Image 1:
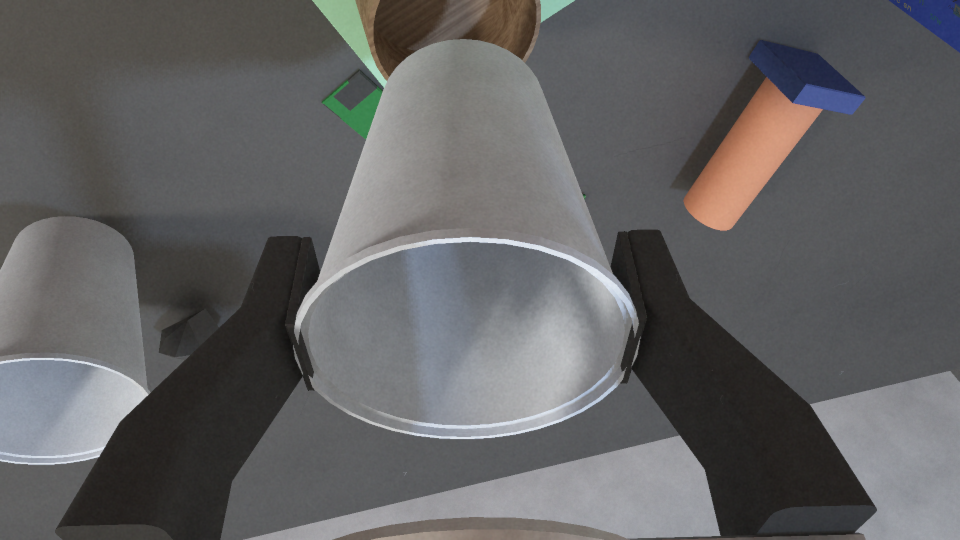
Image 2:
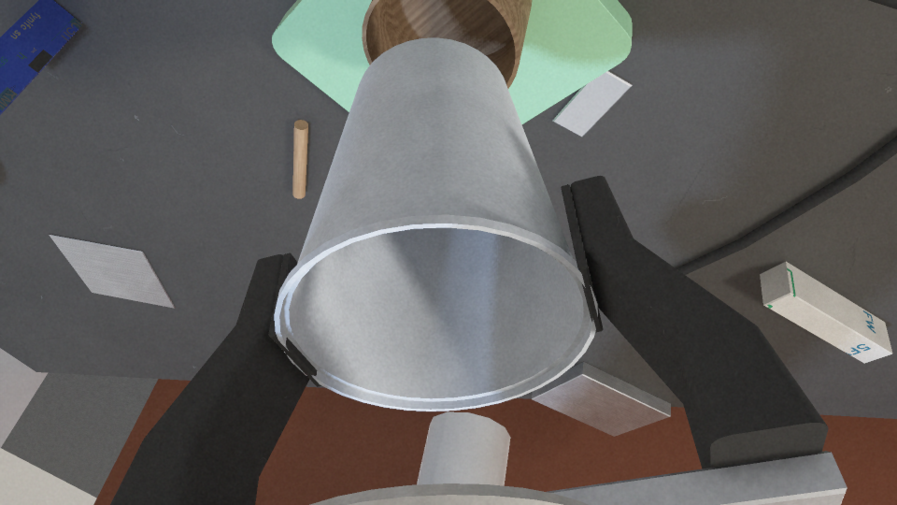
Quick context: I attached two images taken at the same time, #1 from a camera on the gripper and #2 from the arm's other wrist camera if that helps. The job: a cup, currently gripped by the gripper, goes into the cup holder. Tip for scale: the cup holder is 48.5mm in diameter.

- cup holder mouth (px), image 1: [456, 29]
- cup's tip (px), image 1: [463, 113]
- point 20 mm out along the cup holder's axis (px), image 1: [474, 66]
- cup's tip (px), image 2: [432, 107]
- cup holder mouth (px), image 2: [439, 51]
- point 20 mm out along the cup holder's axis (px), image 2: [426, 90]
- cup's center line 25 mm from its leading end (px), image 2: [434, 166]
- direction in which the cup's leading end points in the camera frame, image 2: [-0.03, -0.75, 0.66]
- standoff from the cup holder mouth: 34.3 mm
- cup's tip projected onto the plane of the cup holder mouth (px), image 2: [455, 36]
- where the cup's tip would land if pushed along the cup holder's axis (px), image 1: [434, 46]
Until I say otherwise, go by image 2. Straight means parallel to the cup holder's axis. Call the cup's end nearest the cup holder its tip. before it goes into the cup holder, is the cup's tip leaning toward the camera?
no
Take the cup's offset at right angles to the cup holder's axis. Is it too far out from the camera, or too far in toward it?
Too far in toward the camera, 7.3 mm.
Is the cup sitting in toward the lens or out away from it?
in
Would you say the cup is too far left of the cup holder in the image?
No
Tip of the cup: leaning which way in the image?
Left
